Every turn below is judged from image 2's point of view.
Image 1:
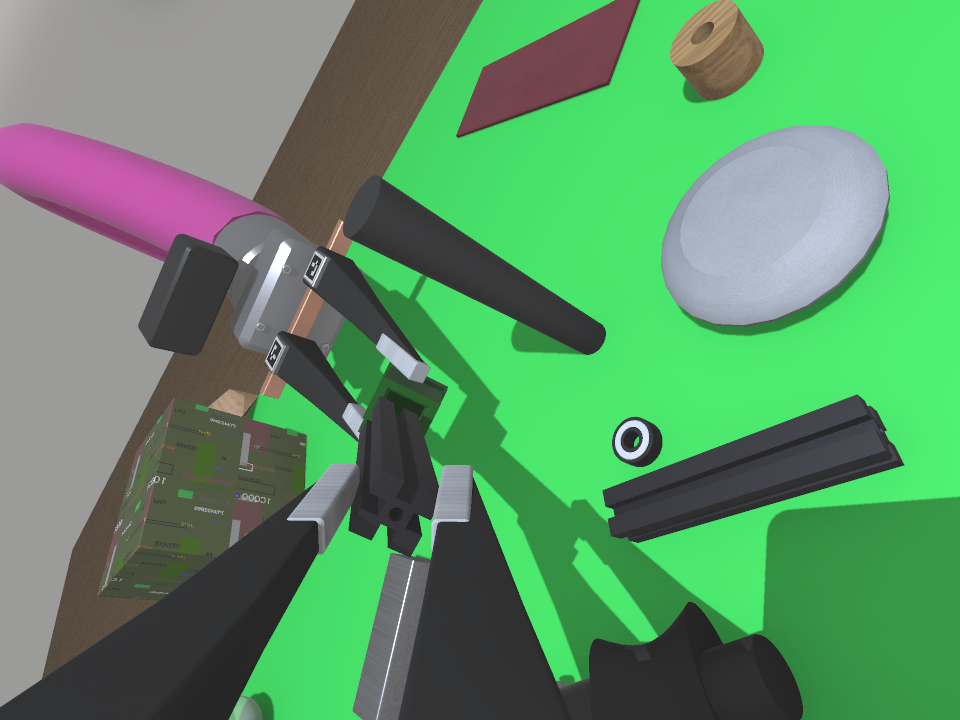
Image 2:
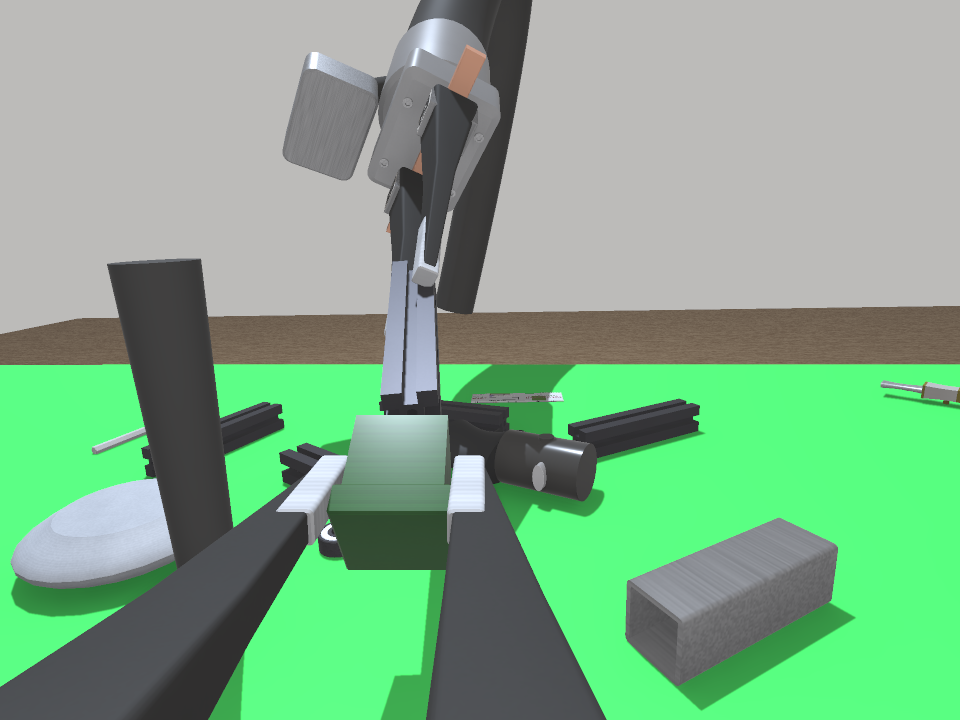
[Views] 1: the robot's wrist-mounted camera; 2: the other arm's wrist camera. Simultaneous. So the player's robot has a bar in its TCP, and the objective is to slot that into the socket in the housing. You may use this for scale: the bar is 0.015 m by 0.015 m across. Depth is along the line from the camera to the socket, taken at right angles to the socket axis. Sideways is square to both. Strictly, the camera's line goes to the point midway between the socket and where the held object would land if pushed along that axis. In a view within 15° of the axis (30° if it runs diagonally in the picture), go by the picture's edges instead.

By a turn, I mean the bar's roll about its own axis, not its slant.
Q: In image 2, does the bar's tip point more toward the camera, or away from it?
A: toward
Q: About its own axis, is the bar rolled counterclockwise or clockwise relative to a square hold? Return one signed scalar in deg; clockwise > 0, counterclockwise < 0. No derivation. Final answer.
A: -29
